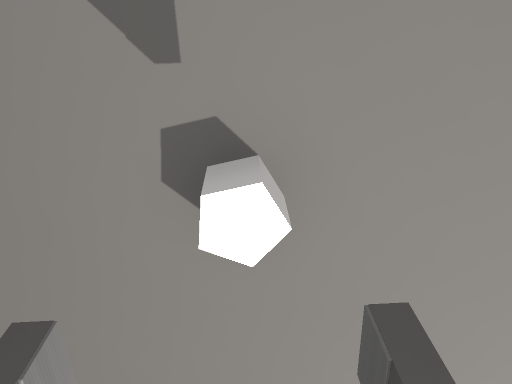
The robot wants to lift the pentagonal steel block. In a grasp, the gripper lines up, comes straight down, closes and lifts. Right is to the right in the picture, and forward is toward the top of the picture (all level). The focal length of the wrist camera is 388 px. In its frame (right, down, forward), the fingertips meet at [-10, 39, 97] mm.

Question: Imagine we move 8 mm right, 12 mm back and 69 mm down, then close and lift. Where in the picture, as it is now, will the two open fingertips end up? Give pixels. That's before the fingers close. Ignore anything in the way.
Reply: [160, 245] and [331, 237]

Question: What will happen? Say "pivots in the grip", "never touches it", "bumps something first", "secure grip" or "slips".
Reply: never touches it
